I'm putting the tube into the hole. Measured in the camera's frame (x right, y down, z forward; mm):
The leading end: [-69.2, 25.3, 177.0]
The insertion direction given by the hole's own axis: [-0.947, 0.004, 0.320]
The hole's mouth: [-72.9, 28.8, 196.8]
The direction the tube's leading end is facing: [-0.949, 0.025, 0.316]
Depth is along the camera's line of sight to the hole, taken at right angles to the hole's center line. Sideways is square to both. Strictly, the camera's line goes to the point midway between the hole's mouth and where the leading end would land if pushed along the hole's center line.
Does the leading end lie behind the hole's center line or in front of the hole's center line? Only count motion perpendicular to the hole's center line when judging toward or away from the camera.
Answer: in front
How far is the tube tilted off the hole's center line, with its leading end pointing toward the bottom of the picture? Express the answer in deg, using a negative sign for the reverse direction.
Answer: 1
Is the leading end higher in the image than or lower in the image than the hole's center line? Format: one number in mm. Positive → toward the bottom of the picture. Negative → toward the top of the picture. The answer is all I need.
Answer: -0.4
